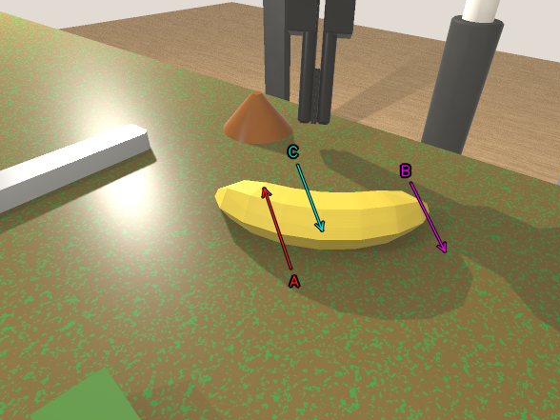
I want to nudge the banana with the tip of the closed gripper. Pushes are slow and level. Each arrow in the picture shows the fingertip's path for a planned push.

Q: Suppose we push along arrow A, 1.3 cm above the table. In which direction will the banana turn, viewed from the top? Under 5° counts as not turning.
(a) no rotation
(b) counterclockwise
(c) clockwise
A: c
